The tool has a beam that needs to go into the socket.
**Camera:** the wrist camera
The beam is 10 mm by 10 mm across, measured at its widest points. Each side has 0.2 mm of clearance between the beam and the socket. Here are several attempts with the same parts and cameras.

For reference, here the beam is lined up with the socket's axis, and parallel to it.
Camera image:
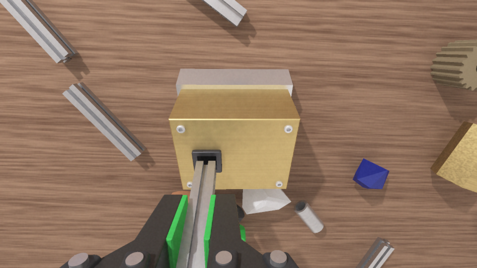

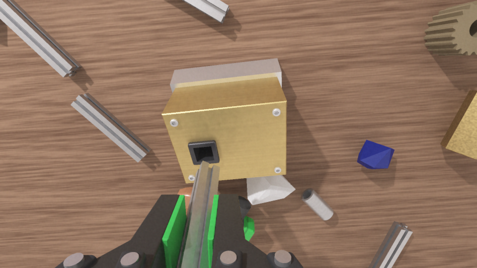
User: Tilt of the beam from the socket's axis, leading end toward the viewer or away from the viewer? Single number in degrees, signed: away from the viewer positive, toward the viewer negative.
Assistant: 2

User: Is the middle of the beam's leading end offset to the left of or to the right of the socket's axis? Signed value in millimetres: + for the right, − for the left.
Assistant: 4
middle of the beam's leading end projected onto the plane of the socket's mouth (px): (209, 157)
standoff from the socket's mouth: 11 mm

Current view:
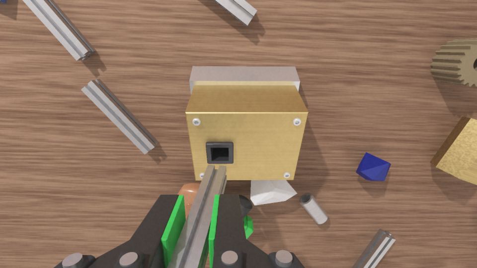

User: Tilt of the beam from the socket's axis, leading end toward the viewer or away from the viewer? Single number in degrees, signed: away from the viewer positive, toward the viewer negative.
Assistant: 6

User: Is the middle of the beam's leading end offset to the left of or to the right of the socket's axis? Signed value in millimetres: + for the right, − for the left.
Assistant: -1
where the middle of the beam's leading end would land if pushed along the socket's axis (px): (218, 157)
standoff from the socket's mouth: 13 mm

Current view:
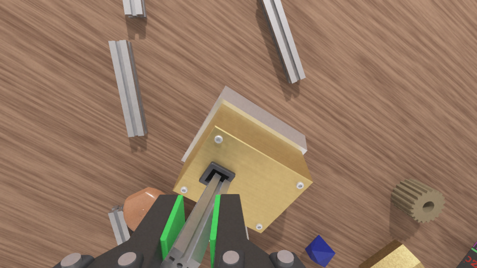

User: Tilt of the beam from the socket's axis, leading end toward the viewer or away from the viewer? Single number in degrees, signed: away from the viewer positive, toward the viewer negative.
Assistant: 12

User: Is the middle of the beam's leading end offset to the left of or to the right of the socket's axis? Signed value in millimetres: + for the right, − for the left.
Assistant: 2
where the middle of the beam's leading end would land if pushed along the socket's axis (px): (219, 182)
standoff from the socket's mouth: 2 mm

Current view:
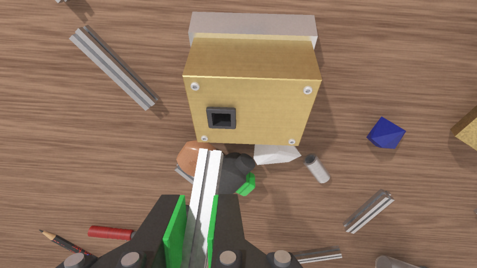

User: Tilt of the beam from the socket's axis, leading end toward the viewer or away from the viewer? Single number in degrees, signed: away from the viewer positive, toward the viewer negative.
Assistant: -24

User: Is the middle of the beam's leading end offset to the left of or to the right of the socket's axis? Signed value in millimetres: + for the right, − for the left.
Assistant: -3
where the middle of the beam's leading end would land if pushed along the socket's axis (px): (217, 113)
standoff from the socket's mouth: 25 mm

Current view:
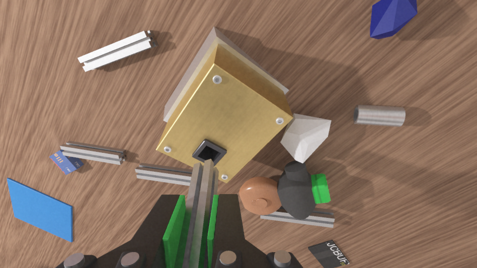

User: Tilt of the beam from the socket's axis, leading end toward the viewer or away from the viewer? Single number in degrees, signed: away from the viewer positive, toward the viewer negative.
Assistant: 0

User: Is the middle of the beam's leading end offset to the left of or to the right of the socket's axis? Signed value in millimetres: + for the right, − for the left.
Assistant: -1
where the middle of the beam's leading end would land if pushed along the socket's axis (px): (209, 149)
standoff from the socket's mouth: 15 mm

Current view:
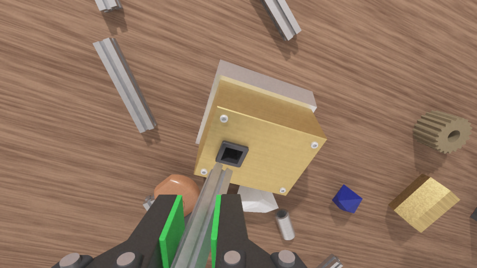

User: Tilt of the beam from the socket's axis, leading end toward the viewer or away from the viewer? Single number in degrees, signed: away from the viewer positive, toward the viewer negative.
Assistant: 5

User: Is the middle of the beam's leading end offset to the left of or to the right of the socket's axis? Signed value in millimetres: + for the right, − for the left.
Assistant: -6
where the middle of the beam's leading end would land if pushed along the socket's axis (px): (221, 158)
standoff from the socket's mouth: 11 mm

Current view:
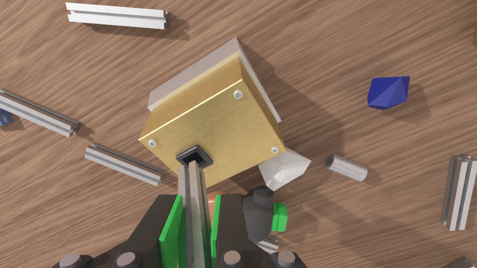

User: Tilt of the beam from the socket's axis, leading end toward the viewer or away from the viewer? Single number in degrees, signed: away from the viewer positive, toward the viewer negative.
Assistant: 4

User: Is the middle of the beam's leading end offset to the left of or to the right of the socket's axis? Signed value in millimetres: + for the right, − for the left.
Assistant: -1
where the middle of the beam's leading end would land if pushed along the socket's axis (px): (192, 159)
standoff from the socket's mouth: 8 mm
